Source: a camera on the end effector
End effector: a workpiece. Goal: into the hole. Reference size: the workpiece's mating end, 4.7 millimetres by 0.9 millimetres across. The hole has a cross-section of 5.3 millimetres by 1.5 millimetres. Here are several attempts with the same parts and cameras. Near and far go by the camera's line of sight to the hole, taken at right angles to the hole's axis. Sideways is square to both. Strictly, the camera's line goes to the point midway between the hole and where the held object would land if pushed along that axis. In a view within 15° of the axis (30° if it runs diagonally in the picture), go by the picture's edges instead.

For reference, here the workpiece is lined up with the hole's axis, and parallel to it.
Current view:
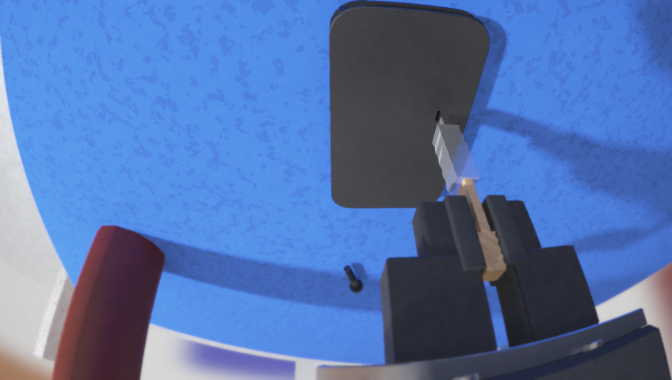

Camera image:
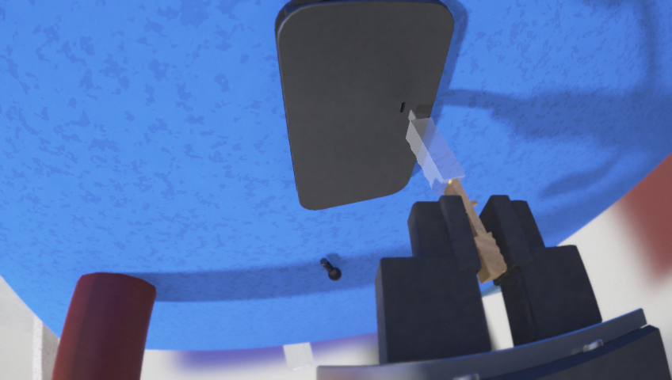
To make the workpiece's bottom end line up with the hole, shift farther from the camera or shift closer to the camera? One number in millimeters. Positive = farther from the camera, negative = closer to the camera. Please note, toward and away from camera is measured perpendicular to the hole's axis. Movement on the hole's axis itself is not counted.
-1.5
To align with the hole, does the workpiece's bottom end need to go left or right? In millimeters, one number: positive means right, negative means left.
-1.0
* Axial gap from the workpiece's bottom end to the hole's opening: 3.5 mm

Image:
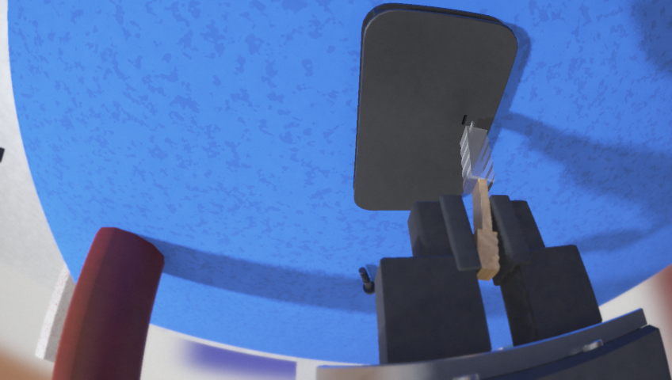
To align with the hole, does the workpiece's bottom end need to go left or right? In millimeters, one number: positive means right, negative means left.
-1.6
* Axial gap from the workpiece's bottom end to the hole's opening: 3.4 mm

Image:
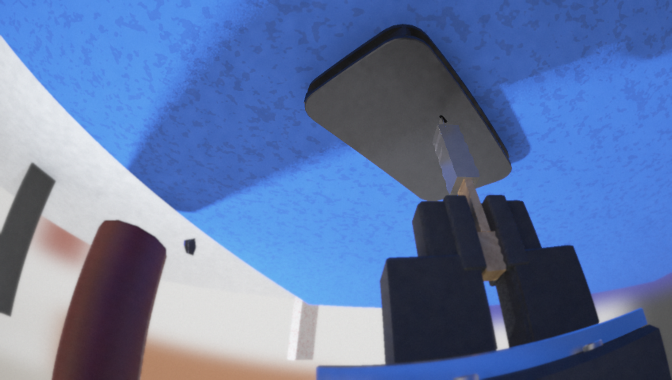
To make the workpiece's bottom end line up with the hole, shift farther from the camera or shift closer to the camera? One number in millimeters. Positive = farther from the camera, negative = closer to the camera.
2.4
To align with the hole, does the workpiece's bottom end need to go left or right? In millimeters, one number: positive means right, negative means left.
1.4
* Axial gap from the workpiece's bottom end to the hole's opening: 3.5 mm

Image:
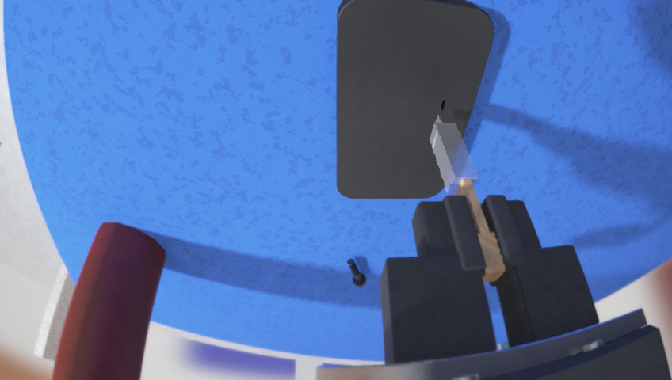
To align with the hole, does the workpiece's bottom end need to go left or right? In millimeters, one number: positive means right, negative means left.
4.6
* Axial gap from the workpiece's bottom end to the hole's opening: 7.6 mm

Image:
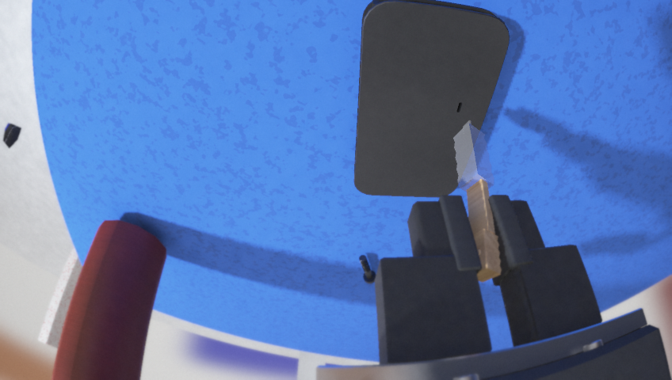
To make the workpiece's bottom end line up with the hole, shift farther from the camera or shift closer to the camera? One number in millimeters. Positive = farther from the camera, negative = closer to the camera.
0.0
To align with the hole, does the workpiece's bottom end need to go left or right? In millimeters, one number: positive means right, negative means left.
0.0
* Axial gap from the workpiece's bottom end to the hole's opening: 11.7 mm
